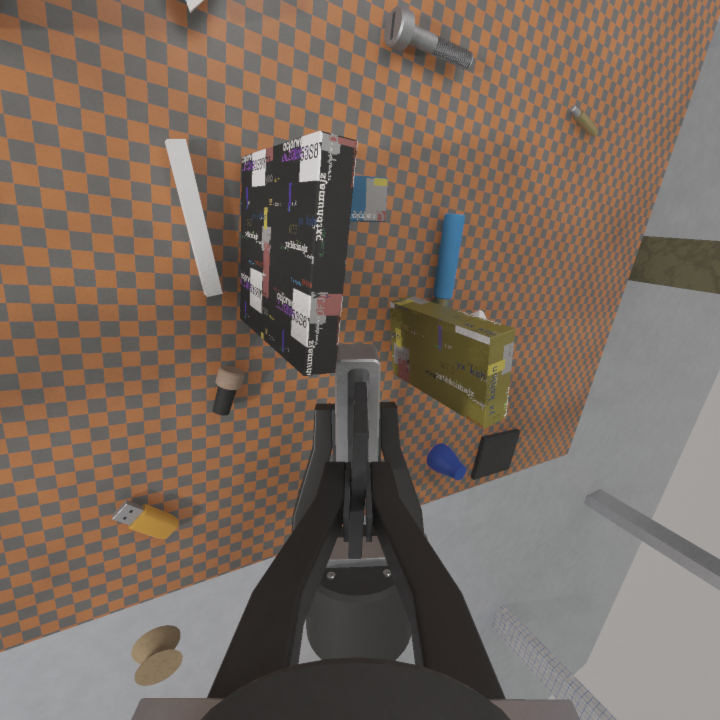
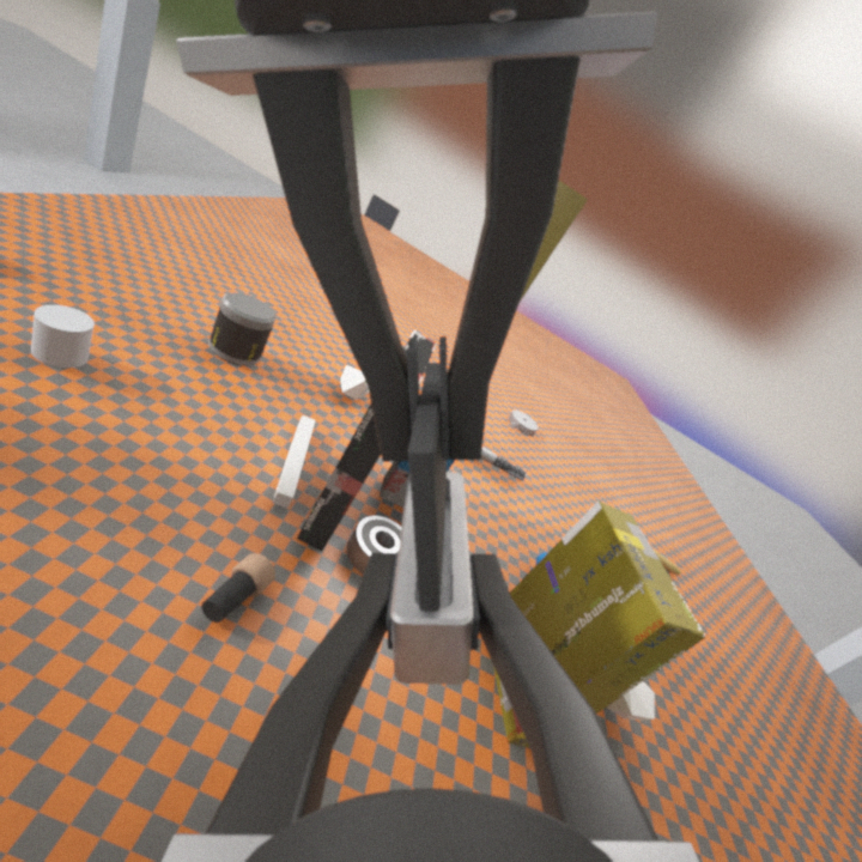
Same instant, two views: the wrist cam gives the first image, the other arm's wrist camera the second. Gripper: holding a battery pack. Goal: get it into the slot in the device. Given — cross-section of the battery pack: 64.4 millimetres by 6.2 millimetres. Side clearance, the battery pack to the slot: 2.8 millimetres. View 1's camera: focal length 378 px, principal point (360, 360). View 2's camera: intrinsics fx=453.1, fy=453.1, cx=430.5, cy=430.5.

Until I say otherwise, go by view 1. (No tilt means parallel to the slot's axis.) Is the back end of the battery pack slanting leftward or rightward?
It slants leftward.

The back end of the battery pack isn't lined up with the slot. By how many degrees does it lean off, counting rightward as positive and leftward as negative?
-2.2°

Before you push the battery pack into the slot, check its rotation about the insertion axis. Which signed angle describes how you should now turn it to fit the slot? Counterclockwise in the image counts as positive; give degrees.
+2.1°

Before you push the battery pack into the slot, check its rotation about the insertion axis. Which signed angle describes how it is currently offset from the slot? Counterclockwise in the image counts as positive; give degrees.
-2.1°

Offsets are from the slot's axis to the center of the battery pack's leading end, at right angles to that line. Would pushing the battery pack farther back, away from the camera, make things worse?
Yes

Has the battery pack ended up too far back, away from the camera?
Yes

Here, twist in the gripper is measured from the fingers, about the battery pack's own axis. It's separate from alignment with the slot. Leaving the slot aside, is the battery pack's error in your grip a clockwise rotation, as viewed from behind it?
Yes
